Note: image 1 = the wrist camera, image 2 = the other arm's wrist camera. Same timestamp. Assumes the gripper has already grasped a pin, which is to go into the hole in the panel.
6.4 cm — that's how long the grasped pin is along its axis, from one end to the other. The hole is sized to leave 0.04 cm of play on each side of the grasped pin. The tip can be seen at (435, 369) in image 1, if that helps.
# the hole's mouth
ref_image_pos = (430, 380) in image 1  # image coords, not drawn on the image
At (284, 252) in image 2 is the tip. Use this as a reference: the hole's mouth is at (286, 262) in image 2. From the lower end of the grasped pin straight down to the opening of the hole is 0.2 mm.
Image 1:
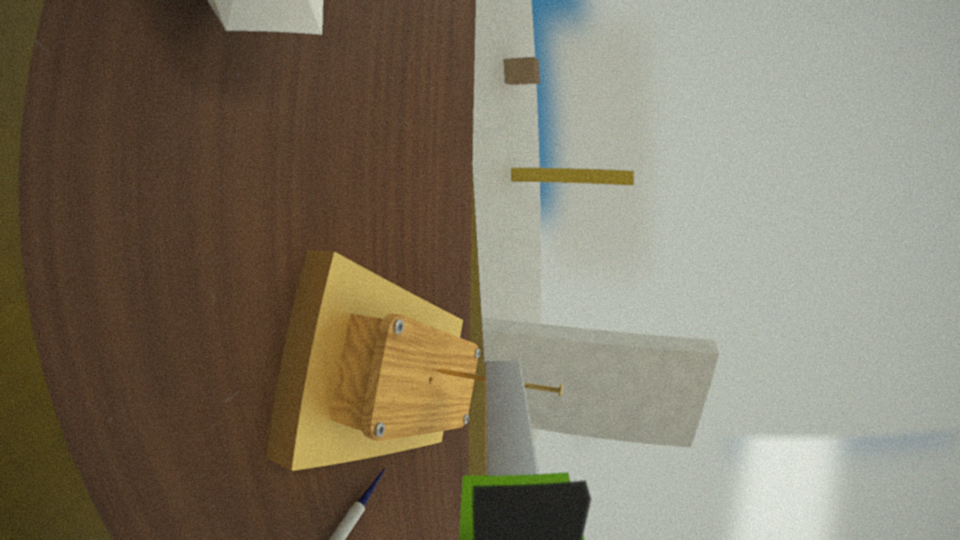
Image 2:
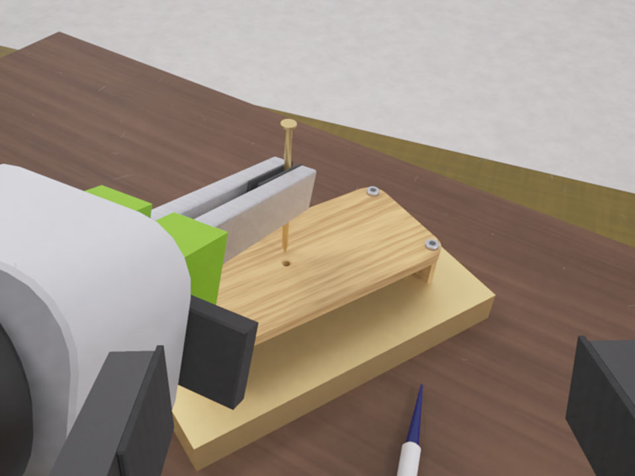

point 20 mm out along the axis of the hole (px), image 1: (468, 387)
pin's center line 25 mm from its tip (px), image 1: (481, 378)
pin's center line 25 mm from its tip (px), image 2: (286, 207)
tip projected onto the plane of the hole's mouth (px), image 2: (284, 252)
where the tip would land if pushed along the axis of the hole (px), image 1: (435, 369)
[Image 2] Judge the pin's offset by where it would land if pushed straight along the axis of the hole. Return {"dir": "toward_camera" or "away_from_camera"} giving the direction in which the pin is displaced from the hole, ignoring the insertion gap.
{"dir": "away_from_camera"}
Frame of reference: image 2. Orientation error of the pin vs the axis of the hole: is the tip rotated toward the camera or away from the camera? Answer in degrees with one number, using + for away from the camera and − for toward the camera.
0
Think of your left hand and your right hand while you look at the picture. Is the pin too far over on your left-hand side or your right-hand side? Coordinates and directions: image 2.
It's too far over on the left-hand side.
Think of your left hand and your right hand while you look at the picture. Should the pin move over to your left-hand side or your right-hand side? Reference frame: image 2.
It should move over to the right-hand side.
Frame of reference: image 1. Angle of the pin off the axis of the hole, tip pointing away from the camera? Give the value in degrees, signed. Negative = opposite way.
0
